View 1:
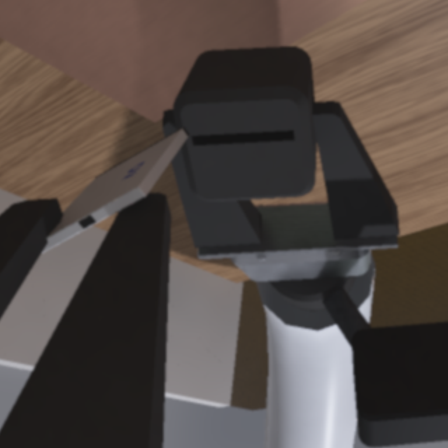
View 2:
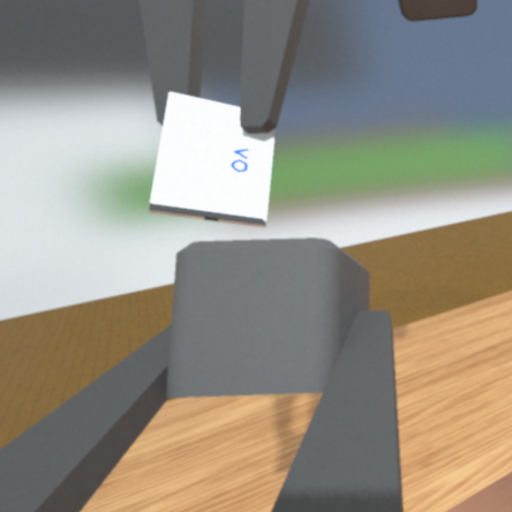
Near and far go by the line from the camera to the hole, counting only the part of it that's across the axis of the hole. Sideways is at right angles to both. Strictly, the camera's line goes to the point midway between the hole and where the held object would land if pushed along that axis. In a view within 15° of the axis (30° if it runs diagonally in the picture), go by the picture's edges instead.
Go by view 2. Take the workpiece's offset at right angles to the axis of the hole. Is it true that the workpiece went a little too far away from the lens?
Yes

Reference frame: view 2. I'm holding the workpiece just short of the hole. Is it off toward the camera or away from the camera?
It's off away from the camera.

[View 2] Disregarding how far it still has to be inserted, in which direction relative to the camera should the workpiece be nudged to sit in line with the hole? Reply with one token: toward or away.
toward

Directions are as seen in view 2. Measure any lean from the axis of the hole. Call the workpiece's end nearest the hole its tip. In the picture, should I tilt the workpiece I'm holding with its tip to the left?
No

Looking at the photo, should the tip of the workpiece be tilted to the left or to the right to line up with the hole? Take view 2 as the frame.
To the right.

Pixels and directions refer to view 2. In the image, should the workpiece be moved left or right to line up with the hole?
Right

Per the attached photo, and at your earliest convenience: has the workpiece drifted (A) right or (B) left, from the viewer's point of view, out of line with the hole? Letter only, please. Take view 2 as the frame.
B

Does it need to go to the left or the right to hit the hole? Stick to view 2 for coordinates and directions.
right

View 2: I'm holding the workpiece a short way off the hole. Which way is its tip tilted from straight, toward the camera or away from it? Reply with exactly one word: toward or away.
toward

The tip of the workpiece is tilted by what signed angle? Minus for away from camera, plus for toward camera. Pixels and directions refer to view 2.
+8°

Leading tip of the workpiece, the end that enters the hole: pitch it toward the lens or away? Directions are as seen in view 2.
Away
